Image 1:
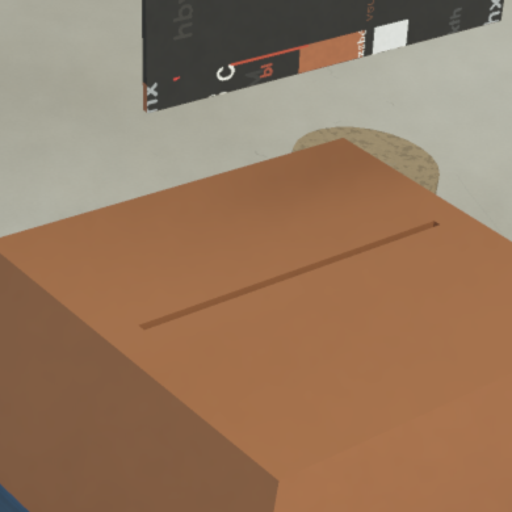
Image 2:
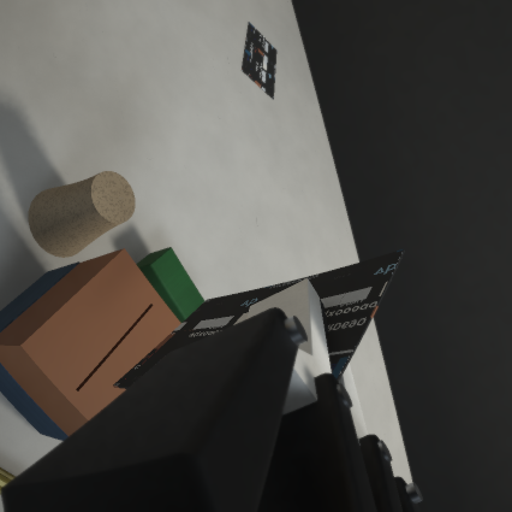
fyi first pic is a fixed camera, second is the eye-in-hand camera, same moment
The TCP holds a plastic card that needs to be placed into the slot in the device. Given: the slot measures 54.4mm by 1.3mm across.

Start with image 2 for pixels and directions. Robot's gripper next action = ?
Swing the plastic card's back end 5 degrees further from the camera, pivoting on its leading end. Roll it 7 degrees anticlockwise, as seen from its back end. Then guide it straight in.
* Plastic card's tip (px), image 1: (333, 63)
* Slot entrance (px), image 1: (300, 271)
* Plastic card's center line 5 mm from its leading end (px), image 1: (336, 25)
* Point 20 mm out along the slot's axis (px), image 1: (322, 136)
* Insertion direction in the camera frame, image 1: [-0.14, 0.77, 0.62]
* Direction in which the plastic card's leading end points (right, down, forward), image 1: [-0.05, 0.77, 0.64]
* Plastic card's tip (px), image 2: (163, 340)
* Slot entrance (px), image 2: (117, 344)
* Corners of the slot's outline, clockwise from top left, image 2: (150, 304), (151, 306), (79, 389), (77, 387)
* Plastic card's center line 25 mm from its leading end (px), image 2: (208, 336)
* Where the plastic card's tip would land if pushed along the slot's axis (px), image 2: (116, 344)
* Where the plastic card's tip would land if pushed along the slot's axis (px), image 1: (300, 270)
